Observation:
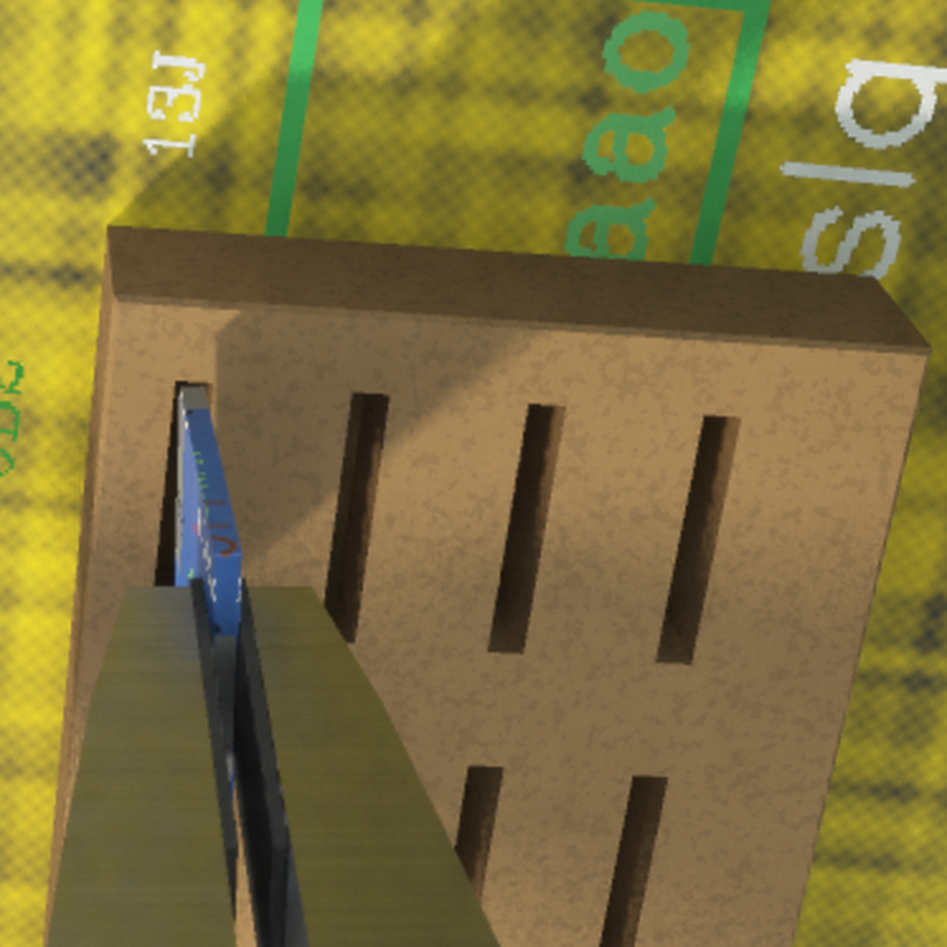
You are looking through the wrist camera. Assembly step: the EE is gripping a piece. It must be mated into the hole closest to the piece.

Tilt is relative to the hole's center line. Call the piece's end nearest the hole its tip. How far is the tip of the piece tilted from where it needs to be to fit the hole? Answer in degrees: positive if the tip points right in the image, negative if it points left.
-1.6°

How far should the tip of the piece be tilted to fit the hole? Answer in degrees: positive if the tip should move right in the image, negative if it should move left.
+1.6°

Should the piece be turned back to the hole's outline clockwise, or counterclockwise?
clockwise

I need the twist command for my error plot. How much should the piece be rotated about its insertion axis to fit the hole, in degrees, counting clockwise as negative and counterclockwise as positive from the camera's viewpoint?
-4.1°

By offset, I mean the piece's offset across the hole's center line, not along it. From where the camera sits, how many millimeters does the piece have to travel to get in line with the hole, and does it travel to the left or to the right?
0.7 mm, to the left

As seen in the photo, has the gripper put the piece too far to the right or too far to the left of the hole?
It has put it too far to the right.

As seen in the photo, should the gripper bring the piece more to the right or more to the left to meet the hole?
It should bring it more to the left.

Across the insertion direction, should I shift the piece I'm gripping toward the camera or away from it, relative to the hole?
I should shift it away from the camera.

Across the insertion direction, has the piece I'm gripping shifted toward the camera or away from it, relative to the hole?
It has shifted toward the camera.
